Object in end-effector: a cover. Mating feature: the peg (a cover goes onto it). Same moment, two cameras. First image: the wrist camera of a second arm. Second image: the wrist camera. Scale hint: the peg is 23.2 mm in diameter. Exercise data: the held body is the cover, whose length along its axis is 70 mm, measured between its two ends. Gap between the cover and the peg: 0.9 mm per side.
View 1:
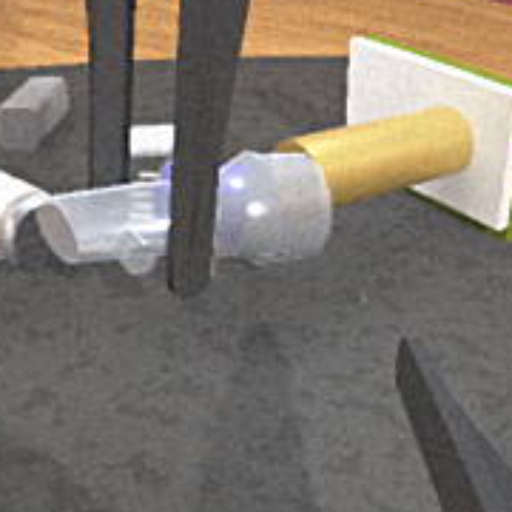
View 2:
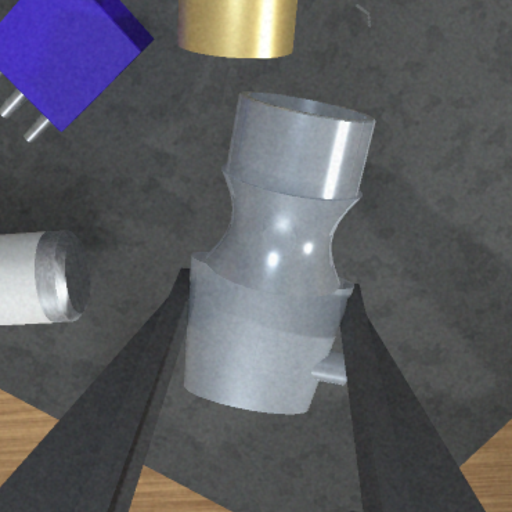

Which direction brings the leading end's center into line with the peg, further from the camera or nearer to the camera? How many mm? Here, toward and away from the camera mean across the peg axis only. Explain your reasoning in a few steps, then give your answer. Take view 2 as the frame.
View 2: leading end at (307, 105), peg at (235, 46)
View 1: leading end at (301, 206), peg at (294, 179)
Let g be the gap along the axis, d the offset away from view 2's camera, and s the offset to the right in view 2
s ≈ 15.8 mm
In view 2 it looks 10.6 mm out along the axis: 0.99 g - 0.17 d + 0.01 s = 10.6
In view 1 it looks 7.5 mm across the axis (down is positive): 0.87 d + 0.49 s = 7.5
Solving: g = 10.5 mm, d = -0.3 mm
Final answer: 0.3 mm further
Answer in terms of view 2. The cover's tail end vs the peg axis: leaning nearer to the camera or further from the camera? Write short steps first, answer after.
Leading end at (307, 105)
50 mm back along its center line: (261, 322)
If it were straight, that would be at (285, 313)
The difference has a component of 12.8 px nearer to the camera
At about 2.07 px/mm, that's 12.8 / 2.07 = 6.2 mm
Its tail end leans asin(6.2 / 50) = 7° that way, so its leading end points further from the camera
Final answer: Nearer
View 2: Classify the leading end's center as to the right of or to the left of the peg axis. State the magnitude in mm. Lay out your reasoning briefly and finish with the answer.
Leading end at (307, 105), peg at (235, 46)
Gap along the axis ≈ 10.6 mm
Pushed straight on, it lands at (313, 52)
Its miss has a component of 78.1 px to the right
Scale that way ≈ 4.96 px/mm
Offset = 78.1 / 4.96 = 15.7 mm
Final answer: 15.7 mm right
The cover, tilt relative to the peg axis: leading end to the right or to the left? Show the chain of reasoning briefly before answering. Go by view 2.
Leading end at (307, 105)
50 mm back along its center line: (261, 322)
If it were straight, that would be at (285, 313)
The difference has a component of 23.2 px to the left
At about 4.2 px/mm, that's 23.2 / 4.2 = 5.5 mm
Its tail end leans asin(5.5 / 50) = 6° that way, so its leading end points to the right
Final answer: Right
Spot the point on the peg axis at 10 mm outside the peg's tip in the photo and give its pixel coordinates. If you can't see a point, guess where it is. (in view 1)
(267, 186)
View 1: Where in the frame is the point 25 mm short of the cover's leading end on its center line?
(221, 212)
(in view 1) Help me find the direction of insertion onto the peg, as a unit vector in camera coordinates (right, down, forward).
[0.86, -0.31, 0.40]
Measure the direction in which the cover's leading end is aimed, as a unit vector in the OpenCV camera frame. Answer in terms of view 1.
[0.91, -0.16, 0.39]
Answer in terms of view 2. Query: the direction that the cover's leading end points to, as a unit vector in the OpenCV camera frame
[0.18, -0.91, -0.38]
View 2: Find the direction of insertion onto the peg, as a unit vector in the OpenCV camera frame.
[0.06, -0.87, -0.50]
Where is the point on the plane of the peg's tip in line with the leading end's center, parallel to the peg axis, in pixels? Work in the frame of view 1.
(330, 197)
